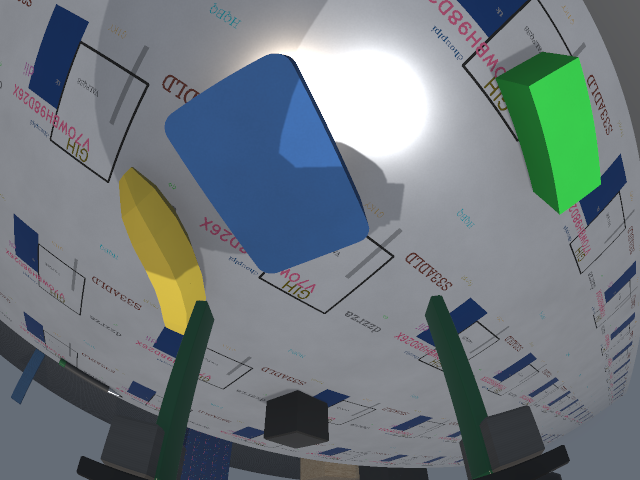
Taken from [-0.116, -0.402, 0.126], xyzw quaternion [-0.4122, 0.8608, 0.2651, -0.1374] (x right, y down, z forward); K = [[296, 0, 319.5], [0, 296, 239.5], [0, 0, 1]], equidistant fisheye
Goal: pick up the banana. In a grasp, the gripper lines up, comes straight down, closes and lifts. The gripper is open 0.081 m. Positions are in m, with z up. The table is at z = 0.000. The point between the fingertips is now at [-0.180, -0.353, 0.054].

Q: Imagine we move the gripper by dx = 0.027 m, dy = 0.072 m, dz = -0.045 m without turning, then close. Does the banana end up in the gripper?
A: Yes.

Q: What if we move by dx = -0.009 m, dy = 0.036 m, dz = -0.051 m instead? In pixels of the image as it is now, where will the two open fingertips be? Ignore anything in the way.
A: [210, 277] and [350, 275]

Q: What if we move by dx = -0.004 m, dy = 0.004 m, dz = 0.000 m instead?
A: [212, 318] and [420, 314]

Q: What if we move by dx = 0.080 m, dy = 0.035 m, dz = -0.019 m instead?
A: [57, 200] and [211, 183]
